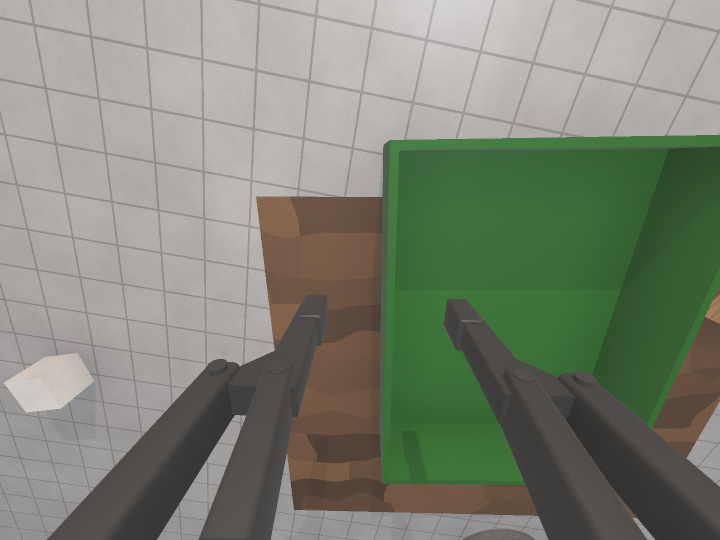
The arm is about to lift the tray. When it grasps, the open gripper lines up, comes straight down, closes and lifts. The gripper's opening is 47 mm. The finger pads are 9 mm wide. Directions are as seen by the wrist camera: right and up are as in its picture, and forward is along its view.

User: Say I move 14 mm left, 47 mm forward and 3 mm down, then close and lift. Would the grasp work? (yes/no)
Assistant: yes
